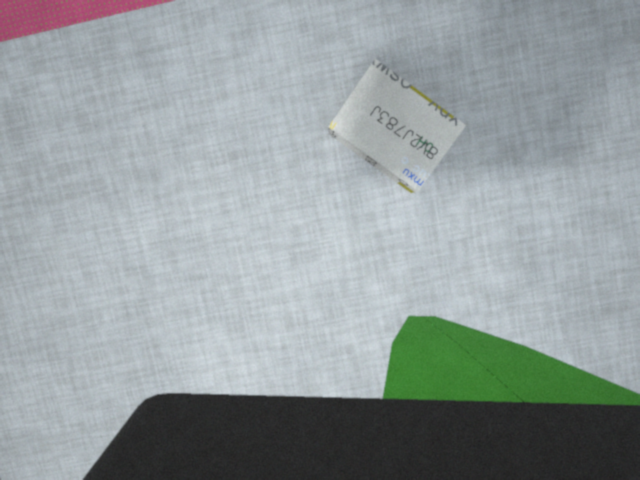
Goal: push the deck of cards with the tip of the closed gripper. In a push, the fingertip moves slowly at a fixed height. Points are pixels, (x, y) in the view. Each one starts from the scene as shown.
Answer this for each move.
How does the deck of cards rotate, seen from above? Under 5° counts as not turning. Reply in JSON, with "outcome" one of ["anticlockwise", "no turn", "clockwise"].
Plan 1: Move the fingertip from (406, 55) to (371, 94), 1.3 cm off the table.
{"outcome": "anticlockwise"}
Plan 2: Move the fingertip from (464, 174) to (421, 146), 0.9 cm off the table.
{"outcome": "no turn"}
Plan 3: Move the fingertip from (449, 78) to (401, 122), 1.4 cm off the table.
{"outcome": "no turn"}
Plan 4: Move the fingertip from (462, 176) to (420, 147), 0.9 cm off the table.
{"outcome": "no turn"}
